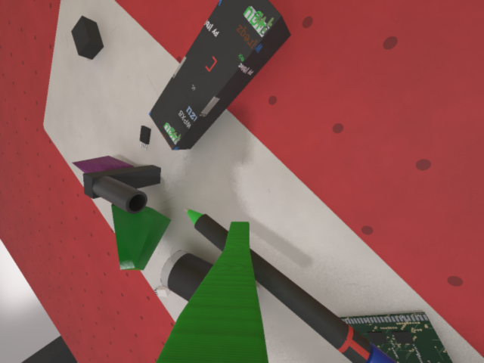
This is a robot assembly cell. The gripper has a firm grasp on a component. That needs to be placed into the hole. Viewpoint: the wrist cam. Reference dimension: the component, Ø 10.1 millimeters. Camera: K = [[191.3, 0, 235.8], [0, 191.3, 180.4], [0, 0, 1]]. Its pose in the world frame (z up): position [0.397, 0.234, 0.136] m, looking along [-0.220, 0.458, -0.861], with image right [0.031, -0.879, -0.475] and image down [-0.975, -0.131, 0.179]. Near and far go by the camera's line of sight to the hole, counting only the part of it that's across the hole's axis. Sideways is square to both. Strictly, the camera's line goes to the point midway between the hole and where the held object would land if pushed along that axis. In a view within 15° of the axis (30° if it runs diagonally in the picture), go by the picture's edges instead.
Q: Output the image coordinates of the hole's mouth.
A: (137, 202)
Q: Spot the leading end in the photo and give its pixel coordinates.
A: (184, 208)
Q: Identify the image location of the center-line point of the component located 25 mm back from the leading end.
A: (215, 233)
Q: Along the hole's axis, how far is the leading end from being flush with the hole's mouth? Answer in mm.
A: 45 mm
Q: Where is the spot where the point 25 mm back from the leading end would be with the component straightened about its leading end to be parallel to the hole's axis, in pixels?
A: (220, 224)
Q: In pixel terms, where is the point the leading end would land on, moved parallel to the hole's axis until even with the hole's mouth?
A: (136, 186)
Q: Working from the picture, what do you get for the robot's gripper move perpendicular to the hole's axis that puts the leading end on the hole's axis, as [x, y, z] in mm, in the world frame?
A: [-12.5, 1.9, -1.1]
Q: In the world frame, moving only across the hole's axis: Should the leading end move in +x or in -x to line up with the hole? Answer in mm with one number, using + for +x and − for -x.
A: -13
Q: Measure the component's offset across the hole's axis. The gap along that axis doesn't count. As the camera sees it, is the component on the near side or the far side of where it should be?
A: the near side
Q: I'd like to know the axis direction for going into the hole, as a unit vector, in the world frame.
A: [0.15, 0.99, 0.00]
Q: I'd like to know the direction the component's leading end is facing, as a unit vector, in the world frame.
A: [0.36, 0.93, -0.07]
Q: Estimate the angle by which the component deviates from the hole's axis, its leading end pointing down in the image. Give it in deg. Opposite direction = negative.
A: -12.4
